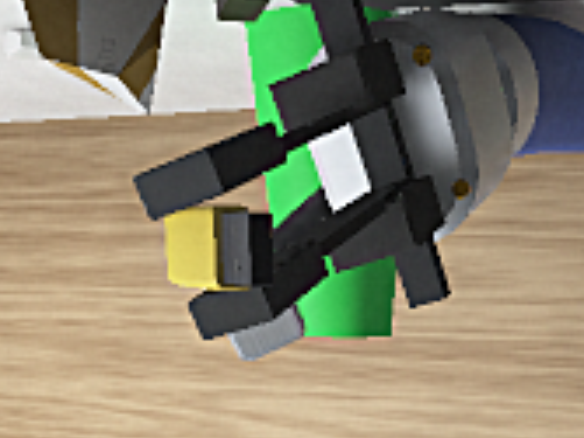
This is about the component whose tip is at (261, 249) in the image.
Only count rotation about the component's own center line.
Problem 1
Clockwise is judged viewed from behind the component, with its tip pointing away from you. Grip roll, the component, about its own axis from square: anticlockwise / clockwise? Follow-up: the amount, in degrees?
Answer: anticlockwise, 22°
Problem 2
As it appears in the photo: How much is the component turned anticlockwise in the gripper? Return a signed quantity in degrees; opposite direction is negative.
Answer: -22
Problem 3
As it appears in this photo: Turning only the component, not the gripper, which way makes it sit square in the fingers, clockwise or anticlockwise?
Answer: anticlockwise
